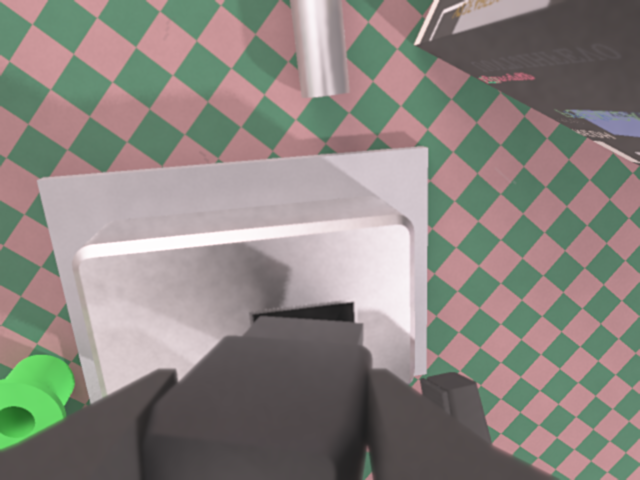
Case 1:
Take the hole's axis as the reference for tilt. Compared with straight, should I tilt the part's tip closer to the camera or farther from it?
Closer to the camera.
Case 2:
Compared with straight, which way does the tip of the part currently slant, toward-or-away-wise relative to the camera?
Away from the camera
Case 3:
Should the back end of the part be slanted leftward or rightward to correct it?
It should be slanted rightward.
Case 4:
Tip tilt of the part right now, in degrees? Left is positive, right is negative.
-18°
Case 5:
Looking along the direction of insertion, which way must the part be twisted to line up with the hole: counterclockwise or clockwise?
counterclockwise
